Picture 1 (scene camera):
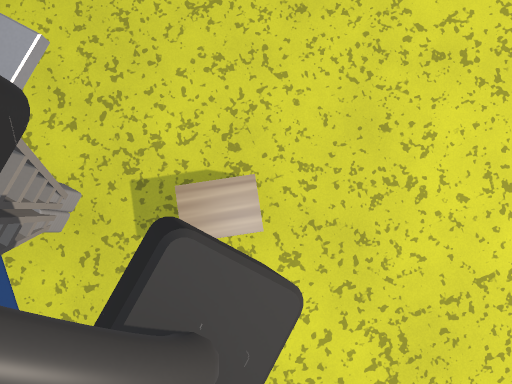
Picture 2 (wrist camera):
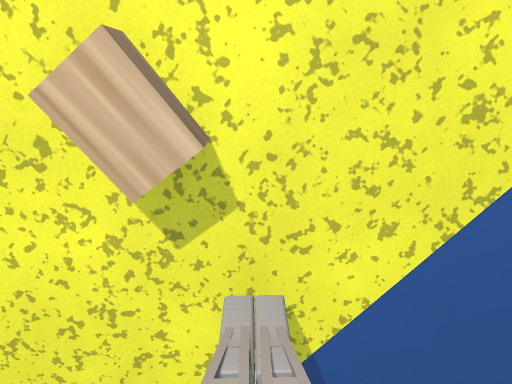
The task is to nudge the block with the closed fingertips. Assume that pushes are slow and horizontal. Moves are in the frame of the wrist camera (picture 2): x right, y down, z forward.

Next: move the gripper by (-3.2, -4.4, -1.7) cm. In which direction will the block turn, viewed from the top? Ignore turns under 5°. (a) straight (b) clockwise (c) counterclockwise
b
